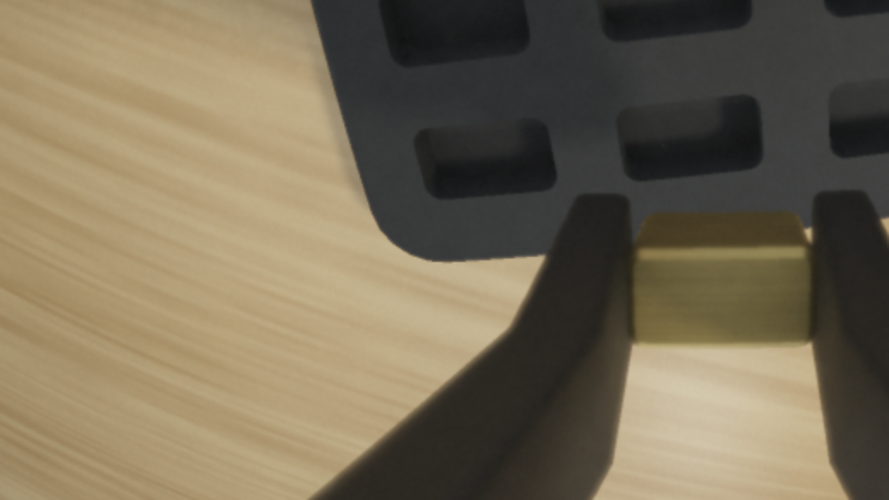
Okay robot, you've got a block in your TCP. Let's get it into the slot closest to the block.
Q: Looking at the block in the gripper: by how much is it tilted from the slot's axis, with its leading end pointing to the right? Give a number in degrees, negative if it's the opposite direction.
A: 2
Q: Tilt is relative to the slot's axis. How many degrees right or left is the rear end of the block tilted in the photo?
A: 2° left.
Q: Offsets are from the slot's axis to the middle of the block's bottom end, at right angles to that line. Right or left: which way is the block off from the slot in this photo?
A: It's off to the right.
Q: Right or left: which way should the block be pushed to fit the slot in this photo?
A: It should be pushed to the left.
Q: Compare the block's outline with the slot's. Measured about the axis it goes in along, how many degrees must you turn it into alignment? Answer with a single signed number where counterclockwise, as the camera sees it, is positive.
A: +5 degrees
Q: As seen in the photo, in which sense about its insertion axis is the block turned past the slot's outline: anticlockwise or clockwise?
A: clockwise
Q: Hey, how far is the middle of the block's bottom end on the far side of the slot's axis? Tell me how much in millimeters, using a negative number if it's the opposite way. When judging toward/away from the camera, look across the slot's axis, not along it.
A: 4.7
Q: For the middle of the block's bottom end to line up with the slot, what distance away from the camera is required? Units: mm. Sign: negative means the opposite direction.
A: -4.7
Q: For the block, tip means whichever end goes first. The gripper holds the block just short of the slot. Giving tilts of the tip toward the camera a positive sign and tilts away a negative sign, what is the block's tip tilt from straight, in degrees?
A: -20°
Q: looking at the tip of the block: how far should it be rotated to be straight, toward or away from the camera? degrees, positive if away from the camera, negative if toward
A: -20°
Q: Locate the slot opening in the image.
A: [690, 139]
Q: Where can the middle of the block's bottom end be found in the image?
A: [721, 253]
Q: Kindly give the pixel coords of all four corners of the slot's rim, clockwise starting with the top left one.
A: [613, 108], [759, 92], [765, 168], [625, 183]
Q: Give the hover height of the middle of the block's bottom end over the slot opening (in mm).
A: 25.7
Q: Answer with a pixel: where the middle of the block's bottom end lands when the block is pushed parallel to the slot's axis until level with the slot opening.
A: [710, 162]
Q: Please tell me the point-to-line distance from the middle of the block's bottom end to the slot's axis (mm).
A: 5.5
